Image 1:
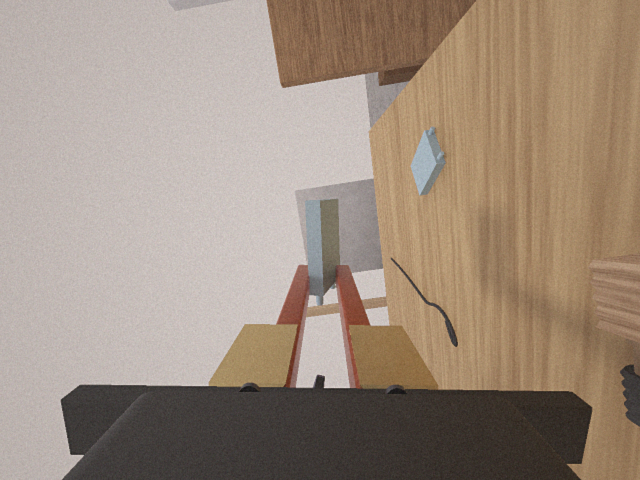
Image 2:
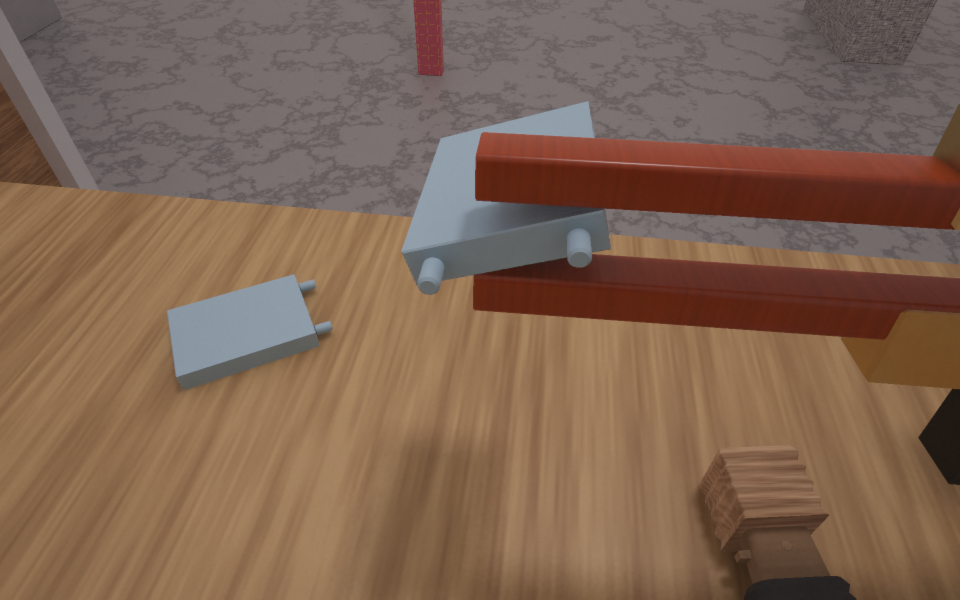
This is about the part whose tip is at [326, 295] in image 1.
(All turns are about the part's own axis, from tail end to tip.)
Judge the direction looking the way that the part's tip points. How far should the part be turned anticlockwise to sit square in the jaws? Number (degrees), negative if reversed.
17.6
